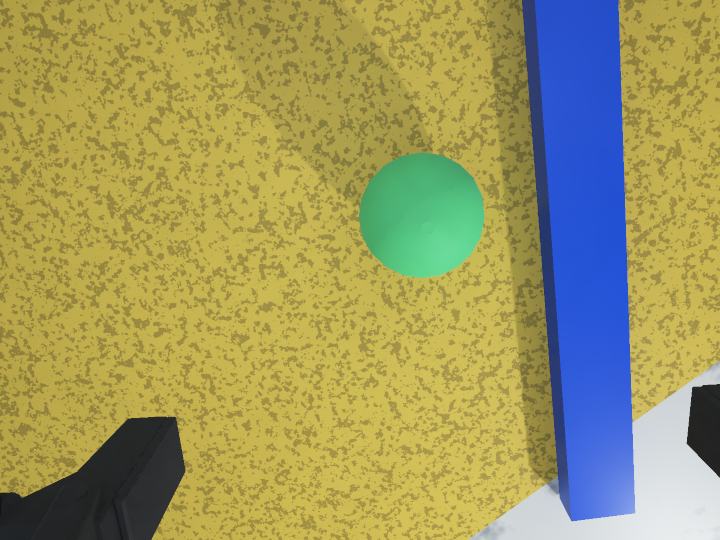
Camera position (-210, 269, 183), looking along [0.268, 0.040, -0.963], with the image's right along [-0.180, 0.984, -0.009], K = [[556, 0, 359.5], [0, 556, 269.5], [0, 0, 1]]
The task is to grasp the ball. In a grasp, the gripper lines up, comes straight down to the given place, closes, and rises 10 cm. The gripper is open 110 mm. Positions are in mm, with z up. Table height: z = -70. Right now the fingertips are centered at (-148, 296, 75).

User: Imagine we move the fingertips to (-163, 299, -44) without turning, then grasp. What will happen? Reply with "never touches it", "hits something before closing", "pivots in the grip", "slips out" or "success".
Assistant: success
